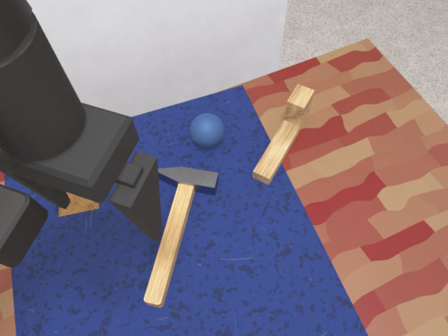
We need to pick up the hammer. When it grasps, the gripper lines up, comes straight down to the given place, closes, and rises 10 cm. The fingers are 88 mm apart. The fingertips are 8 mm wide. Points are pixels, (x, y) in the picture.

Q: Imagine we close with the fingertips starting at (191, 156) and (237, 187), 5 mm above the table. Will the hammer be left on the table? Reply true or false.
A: true
